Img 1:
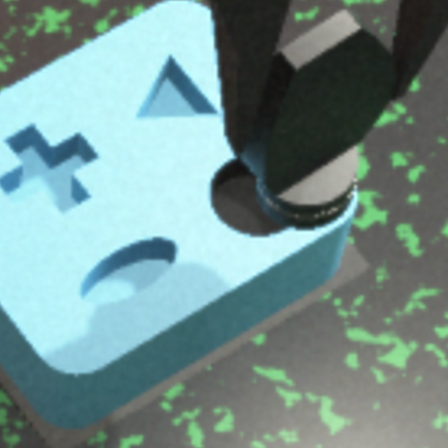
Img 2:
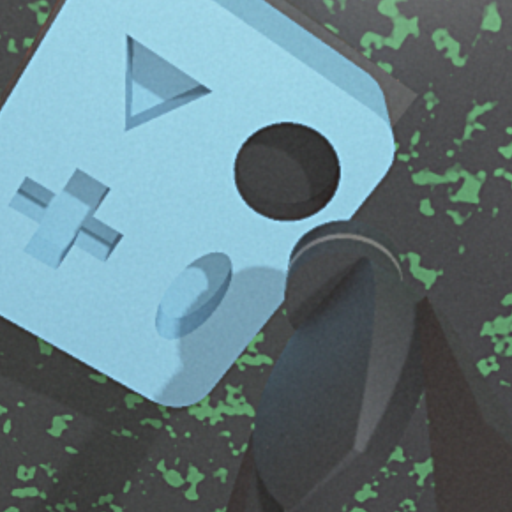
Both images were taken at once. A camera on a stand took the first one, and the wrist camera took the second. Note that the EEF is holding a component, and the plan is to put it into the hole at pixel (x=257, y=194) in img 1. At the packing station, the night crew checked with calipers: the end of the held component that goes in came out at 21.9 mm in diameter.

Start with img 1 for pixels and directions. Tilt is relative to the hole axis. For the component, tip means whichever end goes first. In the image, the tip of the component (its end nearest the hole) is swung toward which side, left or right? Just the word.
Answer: right

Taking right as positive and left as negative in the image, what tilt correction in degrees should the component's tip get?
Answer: -4°

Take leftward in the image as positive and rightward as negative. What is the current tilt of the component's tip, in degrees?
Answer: -4°

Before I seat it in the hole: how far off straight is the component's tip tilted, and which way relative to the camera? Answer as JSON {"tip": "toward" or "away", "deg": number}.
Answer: {"tip": "away", "deg": 4}

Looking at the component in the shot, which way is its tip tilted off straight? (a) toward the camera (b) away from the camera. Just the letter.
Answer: b

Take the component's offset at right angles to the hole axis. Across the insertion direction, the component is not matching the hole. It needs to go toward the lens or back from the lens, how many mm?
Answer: Back from the lens, 11 mm.

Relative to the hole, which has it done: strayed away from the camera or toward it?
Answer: toward

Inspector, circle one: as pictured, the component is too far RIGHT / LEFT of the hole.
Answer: Right

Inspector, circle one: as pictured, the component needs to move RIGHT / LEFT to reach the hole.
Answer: Left

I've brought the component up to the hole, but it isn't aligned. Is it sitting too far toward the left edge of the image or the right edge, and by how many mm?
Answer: The right edge, 10 mm
